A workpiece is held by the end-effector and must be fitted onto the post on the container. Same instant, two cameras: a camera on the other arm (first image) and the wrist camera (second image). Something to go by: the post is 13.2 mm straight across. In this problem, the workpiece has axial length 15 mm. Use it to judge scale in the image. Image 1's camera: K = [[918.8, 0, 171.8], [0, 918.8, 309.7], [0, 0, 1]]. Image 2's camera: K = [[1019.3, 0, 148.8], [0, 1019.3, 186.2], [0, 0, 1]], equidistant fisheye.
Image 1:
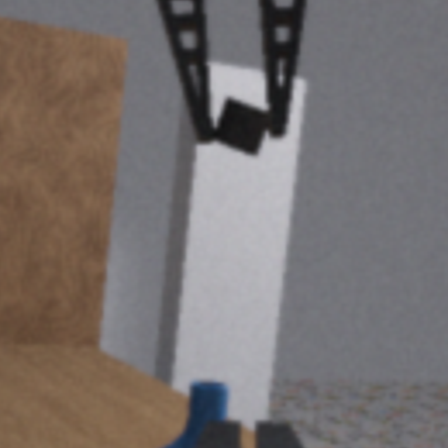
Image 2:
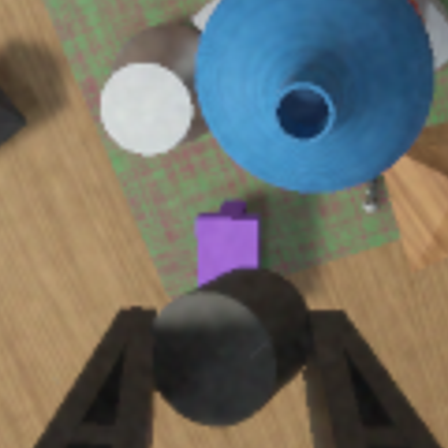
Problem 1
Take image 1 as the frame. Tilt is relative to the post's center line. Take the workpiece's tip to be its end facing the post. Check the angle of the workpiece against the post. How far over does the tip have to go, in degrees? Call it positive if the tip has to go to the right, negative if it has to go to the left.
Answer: +14.9°
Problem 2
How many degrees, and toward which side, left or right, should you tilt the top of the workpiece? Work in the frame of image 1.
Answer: 14.9 degrees, left
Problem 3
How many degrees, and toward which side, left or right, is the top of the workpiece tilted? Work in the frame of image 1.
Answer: 14.9 degrees, right
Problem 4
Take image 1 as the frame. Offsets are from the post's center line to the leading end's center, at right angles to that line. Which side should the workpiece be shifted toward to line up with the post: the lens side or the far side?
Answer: the lens side
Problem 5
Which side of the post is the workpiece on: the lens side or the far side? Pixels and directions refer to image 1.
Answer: the far side
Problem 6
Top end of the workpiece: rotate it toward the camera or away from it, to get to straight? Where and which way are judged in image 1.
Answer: Away
